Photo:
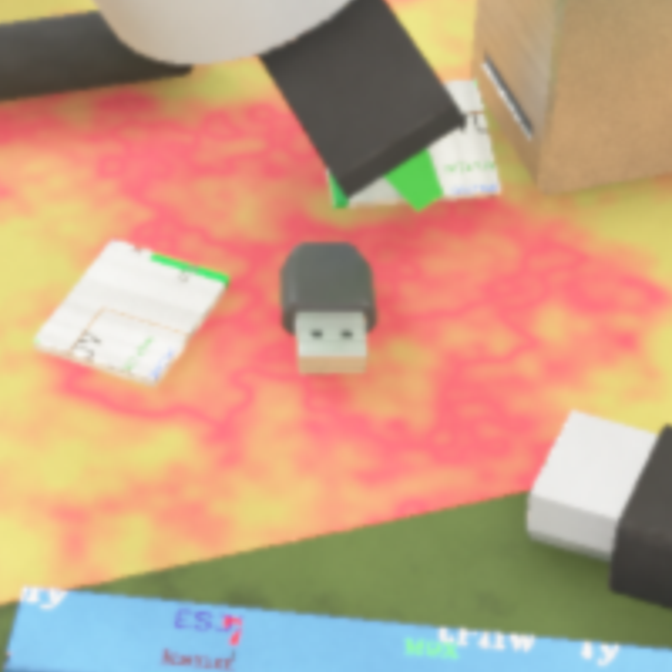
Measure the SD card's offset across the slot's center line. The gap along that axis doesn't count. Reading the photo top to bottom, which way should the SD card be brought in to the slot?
Toward the top

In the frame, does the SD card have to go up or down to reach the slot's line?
It has to go up in the frame.

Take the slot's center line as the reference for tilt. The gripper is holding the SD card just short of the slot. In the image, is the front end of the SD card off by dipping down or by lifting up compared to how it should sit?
down

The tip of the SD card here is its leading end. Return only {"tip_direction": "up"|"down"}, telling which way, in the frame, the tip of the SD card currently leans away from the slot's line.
{"tip_direction": "down"}

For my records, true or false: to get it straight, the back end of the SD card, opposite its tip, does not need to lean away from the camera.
True

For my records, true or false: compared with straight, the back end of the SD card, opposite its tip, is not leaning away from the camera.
False

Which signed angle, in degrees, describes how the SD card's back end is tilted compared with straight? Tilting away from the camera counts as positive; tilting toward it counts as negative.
+3°
